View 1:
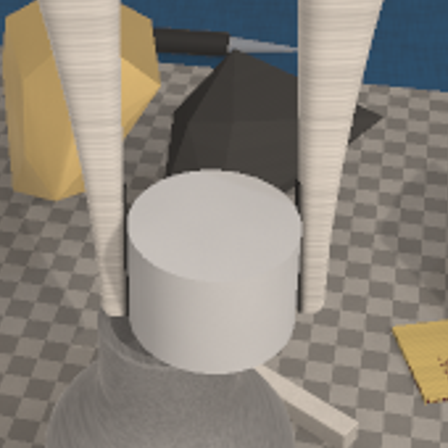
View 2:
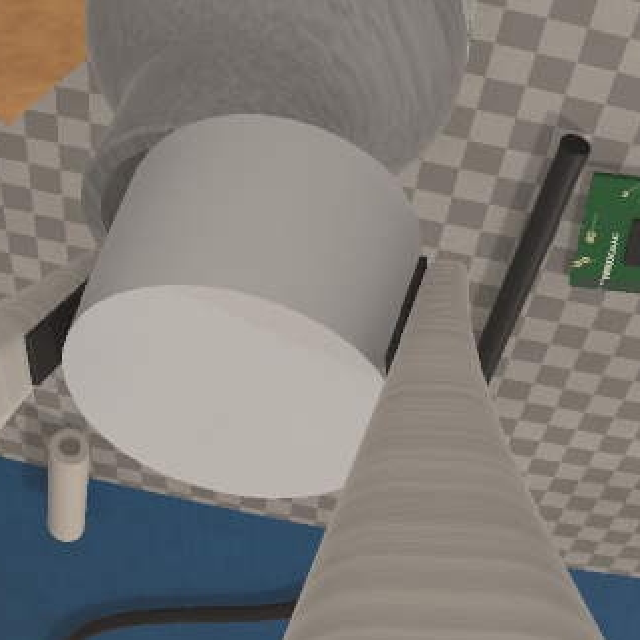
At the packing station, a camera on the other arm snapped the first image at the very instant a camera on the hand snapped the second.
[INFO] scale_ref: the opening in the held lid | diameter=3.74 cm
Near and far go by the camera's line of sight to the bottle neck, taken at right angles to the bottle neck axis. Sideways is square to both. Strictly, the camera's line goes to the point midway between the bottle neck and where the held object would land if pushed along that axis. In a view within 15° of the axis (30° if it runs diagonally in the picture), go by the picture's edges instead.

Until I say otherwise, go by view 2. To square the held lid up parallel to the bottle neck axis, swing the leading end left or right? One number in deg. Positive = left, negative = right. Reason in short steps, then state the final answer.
Leading end at [273, 233]
20 mm back along its center line: [241, 347]
If it were straight, that would be at [240, 346]
The difference has a component of 1.3 px right
At about 8.16 px/mm, that's 1.3 / 8.16 = 0.2 mm
Its back end leans asin(0.2 / 20) = 1° that way, so its leading end points left
=> -1
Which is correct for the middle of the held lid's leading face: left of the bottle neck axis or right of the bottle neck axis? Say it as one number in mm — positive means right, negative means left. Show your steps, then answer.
Leading end at [273, 233], bottle neck at [200, 228]
Gap along the axis ≈ 0.3 mm
Pushed straight on, it lands at [273, 231]
Its miss has a component of 70.3 px right
Scale that way ≈ 7.3 px/mm
Offset = 70.3 / 7.3 = 9.6 mm
=> 9.6
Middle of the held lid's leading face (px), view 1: [211, 313]
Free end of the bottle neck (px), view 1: [169, 315]
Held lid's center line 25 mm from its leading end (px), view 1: [213, 235]
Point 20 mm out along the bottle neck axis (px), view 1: [168, 253]
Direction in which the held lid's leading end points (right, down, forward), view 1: [0.01, 0.84, 0.54]
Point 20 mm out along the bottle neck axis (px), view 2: [161, 339]
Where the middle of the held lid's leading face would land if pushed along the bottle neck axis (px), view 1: [211, 314]
